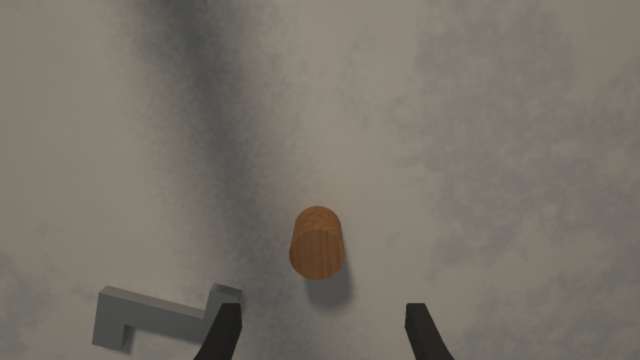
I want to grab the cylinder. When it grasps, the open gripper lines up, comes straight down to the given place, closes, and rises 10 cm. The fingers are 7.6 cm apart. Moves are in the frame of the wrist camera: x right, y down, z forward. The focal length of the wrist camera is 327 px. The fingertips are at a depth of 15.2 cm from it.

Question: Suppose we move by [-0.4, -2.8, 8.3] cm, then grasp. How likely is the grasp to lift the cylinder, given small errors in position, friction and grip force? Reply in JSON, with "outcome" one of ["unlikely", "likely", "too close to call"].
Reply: {"outcome": "too close to call"}
